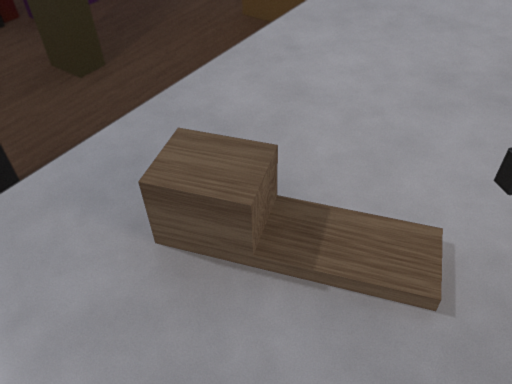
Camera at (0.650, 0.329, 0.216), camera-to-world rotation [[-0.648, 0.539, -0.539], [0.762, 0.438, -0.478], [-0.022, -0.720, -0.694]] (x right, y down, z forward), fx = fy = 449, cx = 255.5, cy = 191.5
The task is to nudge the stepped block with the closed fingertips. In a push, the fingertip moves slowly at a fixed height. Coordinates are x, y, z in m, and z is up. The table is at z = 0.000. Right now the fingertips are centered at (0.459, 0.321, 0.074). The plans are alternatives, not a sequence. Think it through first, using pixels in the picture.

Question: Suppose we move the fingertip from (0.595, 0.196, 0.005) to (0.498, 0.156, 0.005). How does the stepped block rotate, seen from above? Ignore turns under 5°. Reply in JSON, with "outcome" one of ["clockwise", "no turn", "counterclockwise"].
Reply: Center of mass: (247, 208)
Path: (142, 312) to (213, 184)
Looking along the push, its line passes 0.035 m left of the center of mass.
Pushing on the left turns it clockwise.
Answer: {"outcome": "clockwise"}

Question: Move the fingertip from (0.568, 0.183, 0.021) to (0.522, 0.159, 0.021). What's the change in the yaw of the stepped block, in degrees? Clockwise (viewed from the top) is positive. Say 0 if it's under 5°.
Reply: Center of mass: (247, 208)
Path: (158, 250) to (189, 188)
Looking along the push, its line passes 0.041 m left of the center of mass.
Pushing on the left turns it clockwise.
Answer: 26

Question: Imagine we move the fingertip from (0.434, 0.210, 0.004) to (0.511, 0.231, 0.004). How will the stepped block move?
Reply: Center of mass: (247, 208)
Path: (331, 169) to (289, 249)
Looking along the push, its line passes 0.030 m left of the center of mass.
Pushing on the left turns it clockwise.
Answer: It slides, and turns clockwise by about 35° (seen from above).
